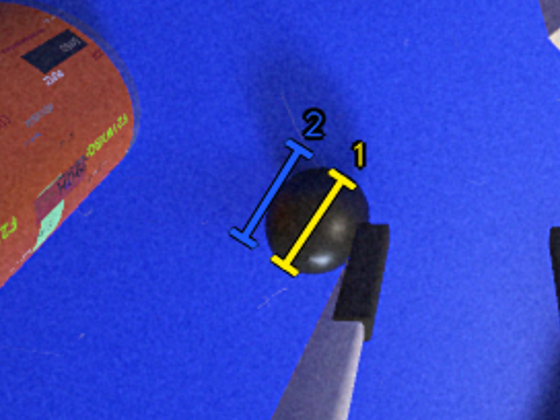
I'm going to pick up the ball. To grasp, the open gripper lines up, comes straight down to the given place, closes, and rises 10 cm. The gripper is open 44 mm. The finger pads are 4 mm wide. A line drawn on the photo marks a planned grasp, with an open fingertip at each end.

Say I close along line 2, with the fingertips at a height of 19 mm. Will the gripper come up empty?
Yes
